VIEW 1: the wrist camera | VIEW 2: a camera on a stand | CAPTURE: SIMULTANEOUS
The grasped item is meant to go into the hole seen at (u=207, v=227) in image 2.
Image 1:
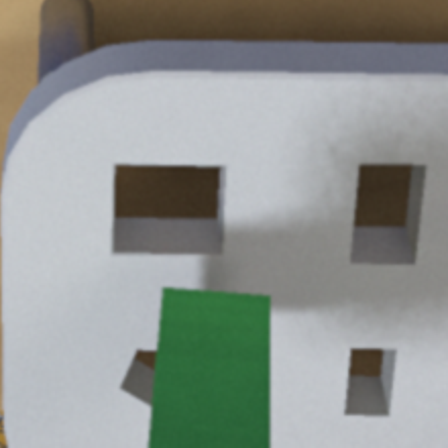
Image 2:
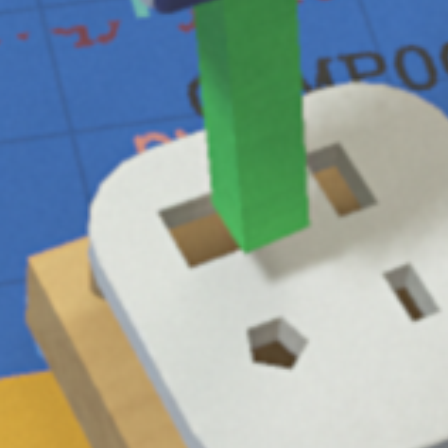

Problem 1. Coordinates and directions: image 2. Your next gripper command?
Swing the grasped item's tail end 7° right, pivoting on its leading end. Move the grasped item 6.3 mm left and 3.3 mm away from the camera. Then guide it straight in.
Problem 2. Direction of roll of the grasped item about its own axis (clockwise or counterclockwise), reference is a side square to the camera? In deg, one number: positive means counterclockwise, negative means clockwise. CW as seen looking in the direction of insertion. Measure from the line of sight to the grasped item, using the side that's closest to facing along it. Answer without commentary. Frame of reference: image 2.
24
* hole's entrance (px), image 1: (169, 211)
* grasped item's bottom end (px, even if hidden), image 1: (214, 332)
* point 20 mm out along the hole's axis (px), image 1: (180, 375)
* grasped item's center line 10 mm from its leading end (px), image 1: (210, 411)
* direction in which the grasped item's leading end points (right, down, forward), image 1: [0.14, -0.36, 0.92]
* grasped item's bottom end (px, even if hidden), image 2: (260, 216)
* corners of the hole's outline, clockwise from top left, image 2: (156, 210), (224, 186), (258, 243), (190, 268)
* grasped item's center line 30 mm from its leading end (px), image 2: (248, 55)
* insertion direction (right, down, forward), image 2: [-0.04, 0.70, 0.71]
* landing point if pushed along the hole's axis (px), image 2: (255, 255)
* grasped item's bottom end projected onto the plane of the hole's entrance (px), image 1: (207, 269)
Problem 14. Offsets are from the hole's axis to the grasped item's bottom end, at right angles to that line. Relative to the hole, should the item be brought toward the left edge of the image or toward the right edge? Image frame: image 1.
It should be brought toward the left edge.
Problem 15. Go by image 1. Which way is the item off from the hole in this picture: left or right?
right
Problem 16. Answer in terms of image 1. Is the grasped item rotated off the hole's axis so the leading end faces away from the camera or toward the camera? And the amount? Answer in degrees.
away, 5°
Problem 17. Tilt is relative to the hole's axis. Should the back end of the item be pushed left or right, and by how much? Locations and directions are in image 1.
Right, 5°
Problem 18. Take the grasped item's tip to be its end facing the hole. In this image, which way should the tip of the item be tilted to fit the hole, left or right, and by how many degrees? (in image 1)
Left, 5 degrees
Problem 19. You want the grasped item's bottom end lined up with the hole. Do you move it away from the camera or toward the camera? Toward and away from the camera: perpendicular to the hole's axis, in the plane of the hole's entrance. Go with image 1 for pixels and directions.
toward
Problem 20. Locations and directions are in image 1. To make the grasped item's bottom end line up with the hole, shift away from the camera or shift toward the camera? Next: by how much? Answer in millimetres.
toward, 6.5 mm
